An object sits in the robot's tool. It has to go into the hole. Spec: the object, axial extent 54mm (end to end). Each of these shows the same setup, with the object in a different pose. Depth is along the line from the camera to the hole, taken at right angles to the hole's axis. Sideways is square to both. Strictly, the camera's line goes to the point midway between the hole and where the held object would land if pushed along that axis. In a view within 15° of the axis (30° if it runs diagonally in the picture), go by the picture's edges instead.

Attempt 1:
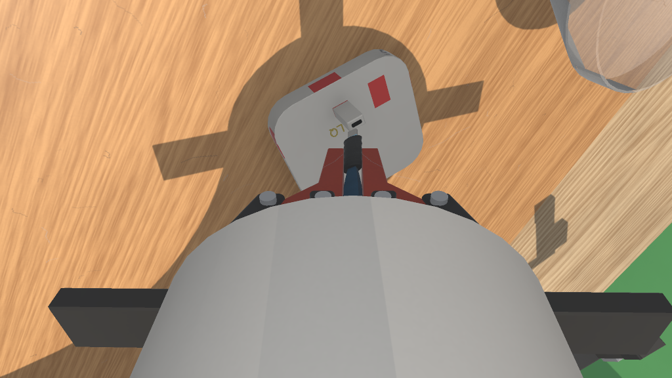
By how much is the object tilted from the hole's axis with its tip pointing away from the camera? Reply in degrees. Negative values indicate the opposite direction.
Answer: 9
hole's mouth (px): [356, 123]
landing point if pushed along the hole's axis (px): [351, 129]
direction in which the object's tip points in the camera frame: [0.03, -0.72, 0.69]

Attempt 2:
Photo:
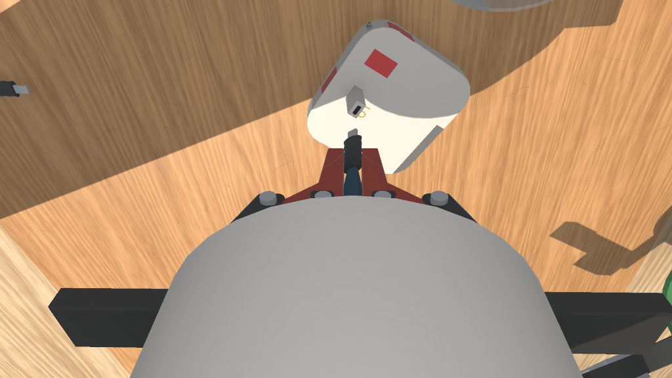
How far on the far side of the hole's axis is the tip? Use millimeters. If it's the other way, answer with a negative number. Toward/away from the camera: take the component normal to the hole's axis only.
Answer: -2.2
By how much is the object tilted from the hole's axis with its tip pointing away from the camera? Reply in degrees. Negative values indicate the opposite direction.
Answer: -6
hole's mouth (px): [356, 110]
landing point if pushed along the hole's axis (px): [349, 106]
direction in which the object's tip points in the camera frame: [0.03, -0.72, 0.69]

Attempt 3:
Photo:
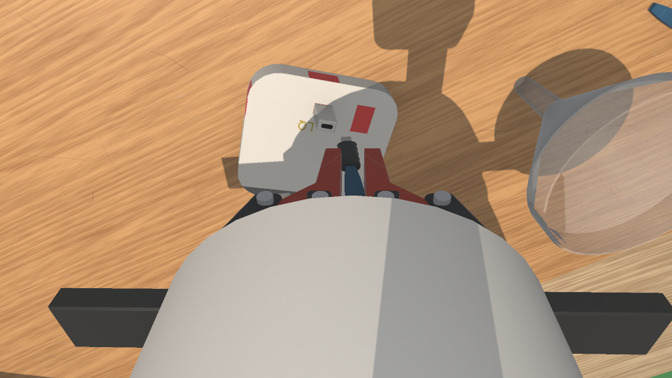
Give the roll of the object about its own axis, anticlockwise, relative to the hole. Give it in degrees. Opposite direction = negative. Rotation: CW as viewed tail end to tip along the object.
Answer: 16
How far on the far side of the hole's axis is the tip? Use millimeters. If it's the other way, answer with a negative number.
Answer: 6.9
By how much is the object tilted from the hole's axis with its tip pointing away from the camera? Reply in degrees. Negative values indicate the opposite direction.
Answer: 2
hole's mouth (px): [327, 126]
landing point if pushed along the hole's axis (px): [345, 137]
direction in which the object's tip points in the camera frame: [-0.06, -0.59, 0.81]
